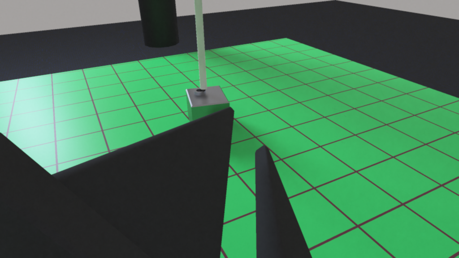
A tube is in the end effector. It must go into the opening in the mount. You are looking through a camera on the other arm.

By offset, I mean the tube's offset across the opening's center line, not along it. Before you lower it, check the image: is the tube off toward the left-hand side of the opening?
No
